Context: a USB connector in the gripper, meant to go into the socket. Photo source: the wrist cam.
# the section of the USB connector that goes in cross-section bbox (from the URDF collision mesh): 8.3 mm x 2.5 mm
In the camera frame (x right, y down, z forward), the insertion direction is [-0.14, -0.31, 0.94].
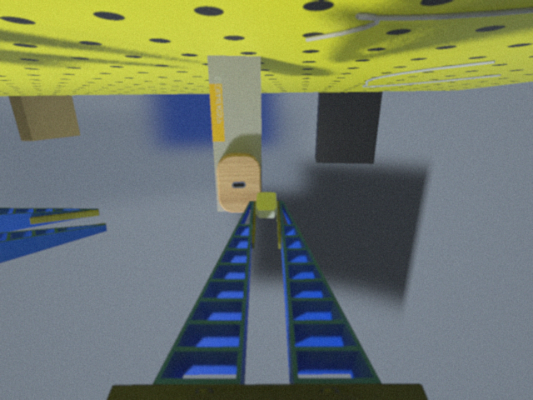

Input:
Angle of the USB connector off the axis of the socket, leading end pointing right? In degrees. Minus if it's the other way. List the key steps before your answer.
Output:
Leading end at (266, 193)
30 mm back along its center line: (266, 209)
If it were straight, that would be at (273, 208)
The difference has a component of 7.0 px left
At about 1.69 px/mm, that's 7.0 / 1.69 = 4.1 mm
Its tail end leans asin(4.1 / 30) = 8° that way, so its leading end points right
Final answer: 8
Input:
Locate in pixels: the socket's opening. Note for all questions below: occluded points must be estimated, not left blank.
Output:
(238, 184)
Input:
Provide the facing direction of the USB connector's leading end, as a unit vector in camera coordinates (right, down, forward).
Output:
[0.00, -0.34, 0.94]
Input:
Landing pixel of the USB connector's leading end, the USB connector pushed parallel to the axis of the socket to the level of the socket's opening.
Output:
(261, 183)
